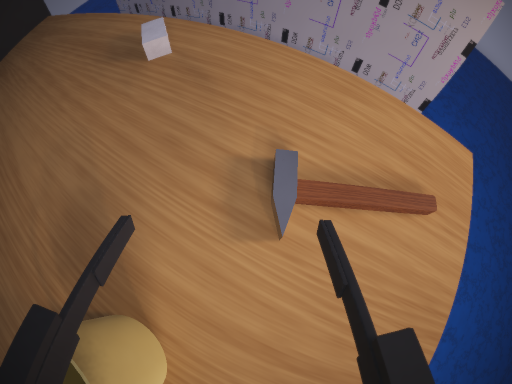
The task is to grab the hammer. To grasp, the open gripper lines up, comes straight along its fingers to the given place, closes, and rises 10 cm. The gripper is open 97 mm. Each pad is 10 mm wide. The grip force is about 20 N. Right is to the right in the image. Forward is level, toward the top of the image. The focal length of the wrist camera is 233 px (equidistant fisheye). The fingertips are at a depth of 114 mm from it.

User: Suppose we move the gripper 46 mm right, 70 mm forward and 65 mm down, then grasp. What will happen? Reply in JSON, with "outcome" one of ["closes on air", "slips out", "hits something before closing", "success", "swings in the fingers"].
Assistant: {"outcome": "closes on air"}

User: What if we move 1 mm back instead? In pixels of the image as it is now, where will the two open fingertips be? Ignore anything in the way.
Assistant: (133, 223) and (317, 227)

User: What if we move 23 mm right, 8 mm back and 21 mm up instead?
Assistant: (155, 230) and (378, 231)

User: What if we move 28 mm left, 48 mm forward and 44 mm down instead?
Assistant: (137, 174) and (258, 174)
